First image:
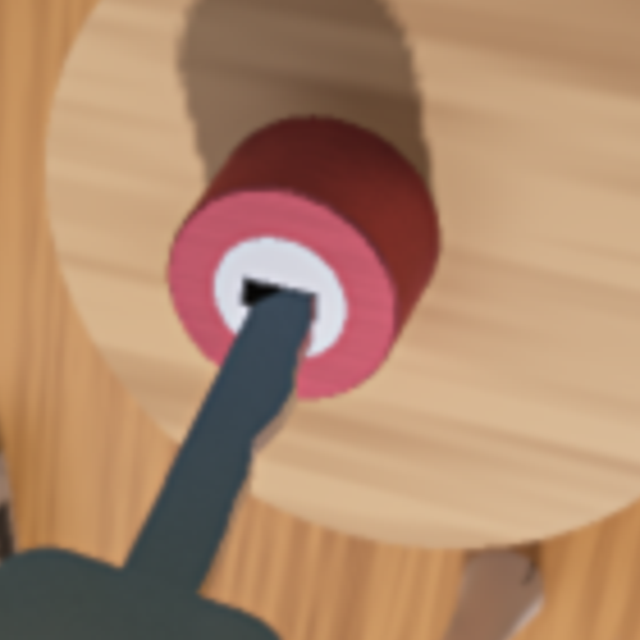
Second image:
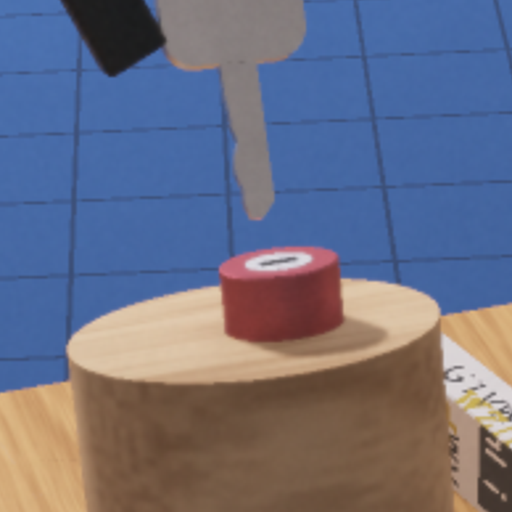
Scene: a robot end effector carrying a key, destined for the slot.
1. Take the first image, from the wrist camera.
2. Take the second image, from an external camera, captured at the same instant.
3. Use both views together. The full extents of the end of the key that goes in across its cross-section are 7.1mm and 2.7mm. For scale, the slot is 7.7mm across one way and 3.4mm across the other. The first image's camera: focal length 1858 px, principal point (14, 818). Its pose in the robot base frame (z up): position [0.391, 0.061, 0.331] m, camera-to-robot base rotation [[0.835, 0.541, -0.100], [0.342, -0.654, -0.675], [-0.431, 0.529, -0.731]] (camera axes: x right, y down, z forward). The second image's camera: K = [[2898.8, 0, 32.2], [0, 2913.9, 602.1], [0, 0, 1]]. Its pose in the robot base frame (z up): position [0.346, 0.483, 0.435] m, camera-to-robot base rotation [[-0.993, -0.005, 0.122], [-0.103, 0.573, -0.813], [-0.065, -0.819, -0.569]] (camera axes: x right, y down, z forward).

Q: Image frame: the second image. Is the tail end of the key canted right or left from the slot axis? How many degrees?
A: left, 2.2 degrees
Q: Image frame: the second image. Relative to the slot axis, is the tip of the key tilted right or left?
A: right
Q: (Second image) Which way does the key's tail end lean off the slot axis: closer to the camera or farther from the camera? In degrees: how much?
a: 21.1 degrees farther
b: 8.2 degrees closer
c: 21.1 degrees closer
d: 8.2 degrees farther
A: a
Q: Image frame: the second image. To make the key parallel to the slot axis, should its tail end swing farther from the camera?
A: no
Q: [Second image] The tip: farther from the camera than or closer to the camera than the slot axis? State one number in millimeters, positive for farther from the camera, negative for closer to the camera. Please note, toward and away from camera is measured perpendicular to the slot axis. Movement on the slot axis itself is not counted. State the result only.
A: -9.9
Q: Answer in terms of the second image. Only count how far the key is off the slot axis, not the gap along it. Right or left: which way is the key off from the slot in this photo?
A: It's off to the left.
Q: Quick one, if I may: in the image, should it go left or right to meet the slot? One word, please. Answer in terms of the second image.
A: right
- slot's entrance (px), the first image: (279, 299)
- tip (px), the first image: (301, 300)
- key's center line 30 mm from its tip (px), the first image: (158, 592)
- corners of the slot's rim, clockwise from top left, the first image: (242, 275), (319, 293), (316, 323), (240, 305)
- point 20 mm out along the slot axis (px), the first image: (199, 425)
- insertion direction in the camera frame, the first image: [0.43, -0.72, 0.55]
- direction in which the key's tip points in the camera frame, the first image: [0.43, -0.88, 0.22]
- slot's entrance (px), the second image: (278, 261)
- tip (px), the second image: (257, 219)
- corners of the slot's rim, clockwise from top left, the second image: (257, 263), (295, 256), (300, 260), (261, 266)
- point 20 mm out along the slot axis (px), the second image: (269, 159)
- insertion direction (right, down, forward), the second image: [0.12, 0.93, 0.34]
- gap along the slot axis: 11.1 mm
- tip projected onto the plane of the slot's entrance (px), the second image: (262, 275)
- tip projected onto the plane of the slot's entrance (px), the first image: (343, 231)
